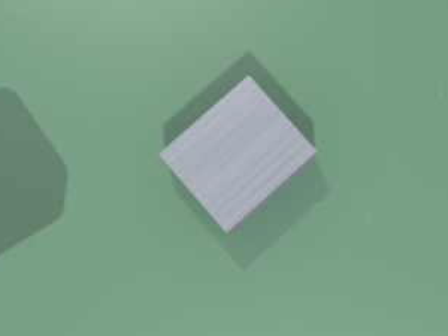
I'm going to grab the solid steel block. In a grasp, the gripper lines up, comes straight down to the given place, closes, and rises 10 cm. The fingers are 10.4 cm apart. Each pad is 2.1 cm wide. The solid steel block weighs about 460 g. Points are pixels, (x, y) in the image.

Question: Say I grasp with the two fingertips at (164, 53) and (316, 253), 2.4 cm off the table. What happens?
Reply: It's held firmly, and lifts cleanly.
